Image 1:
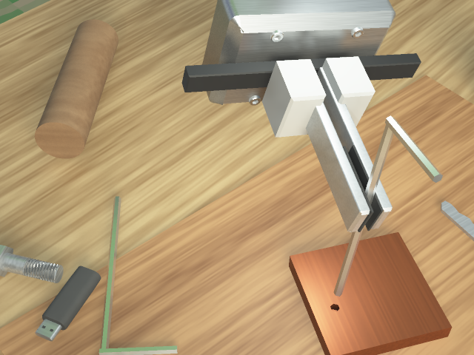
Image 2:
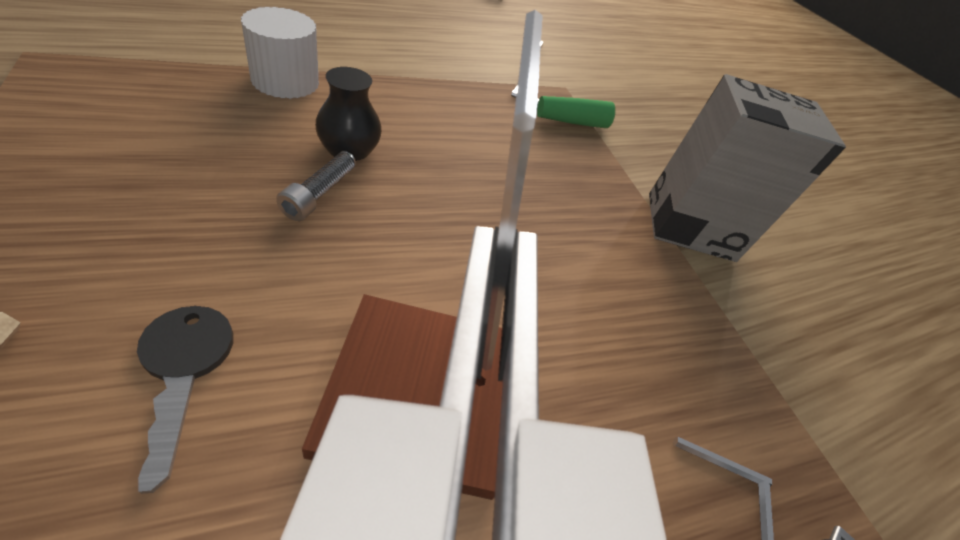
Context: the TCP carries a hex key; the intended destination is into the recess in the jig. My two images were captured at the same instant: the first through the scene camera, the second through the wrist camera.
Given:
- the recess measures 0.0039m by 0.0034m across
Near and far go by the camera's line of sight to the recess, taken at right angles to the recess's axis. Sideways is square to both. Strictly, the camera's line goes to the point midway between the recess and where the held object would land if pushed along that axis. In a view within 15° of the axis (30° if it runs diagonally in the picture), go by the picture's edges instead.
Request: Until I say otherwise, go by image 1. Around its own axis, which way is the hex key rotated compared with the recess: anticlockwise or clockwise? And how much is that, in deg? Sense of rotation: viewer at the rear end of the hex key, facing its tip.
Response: anticlockwise, 2°

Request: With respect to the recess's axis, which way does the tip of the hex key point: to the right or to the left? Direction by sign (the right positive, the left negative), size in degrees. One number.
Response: -5

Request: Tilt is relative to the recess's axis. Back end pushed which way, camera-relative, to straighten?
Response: Toward the camera.

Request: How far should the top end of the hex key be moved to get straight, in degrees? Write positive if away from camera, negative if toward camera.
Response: -9°
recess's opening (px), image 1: x=334, y=307
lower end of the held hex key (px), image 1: x=337, y=293
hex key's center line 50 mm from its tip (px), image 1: x=368, y=197
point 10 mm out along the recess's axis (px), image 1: x=337, y=293
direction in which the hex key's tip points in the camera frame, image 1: [-0.13, 0.78, 0.62]
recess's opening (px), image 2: x=479, y=380
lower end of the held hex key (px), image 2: x=486, y=365
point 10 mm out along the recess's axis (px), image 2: x=487, y=364
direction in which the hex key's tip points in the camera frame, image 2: [-0.05, 0.60, 0.80]
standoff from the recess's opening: 9.5 mm
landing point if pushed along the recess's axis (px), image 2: x=479, y=381
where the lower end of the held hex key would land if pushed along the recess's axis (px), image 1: x=335, y=307
